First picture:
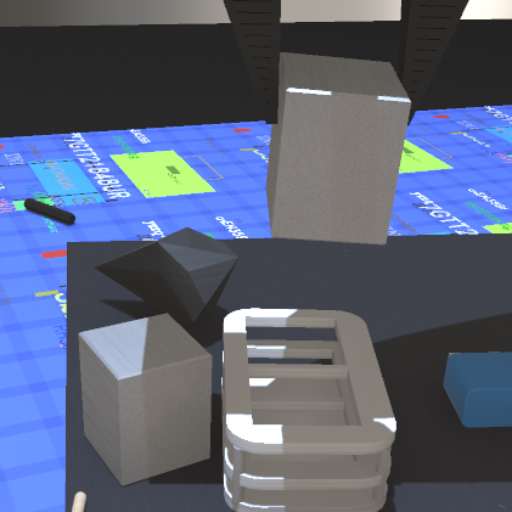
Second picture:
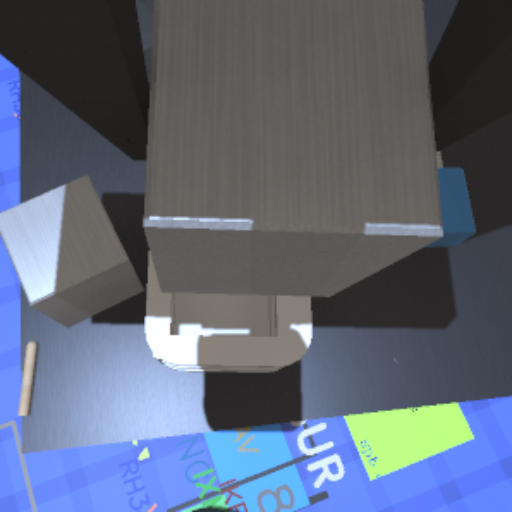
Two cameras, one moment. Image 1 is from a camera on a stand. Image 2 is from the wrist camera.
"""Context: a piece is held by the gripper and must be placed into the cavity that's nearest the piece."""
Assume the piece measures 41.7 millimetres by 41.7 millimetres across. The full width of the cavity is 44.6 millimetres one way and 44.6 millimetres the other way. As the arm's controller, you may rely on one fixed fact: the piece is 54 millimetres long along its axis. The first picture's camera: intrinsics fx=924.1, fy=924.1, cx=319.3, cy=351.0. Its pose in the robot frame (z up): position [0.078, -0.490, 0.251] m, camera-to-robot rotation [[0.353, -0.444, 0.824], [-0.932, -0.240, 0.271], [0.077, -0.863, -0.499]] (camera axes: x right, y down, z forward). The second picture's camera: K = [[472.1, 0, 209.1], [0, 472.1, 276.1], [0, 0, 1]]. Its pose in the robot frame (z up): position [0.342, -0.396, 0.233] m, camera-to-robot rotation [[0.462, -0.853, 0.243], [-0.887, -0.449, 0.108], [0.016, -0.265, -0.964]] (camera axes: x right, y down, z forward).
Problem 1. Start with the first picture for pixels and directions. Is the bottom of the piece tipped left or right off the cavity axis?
left
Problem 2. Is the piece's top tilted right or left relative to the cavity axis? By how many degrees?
2.7° right
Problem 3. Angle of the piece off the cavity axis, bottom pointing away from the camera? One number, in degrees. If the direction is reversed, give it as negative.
3.4
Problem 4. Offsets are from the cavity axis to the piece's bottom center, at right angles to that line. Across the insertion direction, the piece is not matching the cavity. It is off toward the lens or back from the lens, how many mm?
Toward the lens, 3 mm.
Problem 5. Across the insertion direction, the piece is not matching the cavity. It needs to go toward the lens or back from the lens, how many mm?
Back from the lens, 3 mm.
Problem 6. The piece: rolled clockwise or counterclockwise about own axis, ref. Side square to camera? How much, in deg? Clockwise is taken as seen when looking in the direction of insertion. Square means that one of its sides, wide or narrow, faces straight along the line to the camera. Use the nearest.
9.0° counterclockwise
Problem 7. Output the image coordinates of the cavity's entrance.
(302, 395)
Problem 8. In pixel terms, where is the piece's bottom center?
(323, 217)
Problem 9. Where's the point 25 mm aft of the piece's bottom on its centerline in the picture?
(331, 154)
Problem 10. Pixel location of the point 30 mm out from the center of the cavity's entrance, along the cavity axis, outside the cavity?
(307, 333)
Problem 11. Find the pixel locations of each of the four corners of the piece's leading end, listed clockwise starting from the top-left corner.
(267, 191), (367, 198), (382, 244), (273, 237)
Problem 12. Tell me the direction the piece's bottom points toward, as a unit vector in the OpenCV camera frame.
[-0.12, 0.83, 0.55]
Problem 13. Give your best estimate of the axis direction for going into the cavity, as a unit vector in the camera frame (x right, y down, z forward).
[-0.08, 0.86, 0.50]
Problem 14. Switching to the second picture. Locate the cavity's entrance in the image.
(224, 283)
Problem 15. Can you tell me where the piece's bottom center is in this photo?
(245, 215)
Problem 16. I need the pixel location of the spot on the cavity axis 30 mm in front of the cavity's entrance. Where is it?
(228, 263)
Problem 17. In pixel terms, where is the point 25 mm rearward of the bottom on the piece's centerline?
(261, 175)
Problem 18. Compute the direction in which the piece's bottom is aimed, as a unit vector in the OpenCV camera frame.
[-0.05, 0.20, 0.98]
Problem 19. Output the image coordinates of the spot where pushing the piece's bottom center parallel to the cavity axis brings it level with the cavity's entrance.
(228, 290)
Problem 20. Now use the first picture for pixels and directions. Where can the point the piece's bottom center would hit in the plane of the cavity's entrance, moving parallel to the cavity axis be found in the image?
(307, 399)
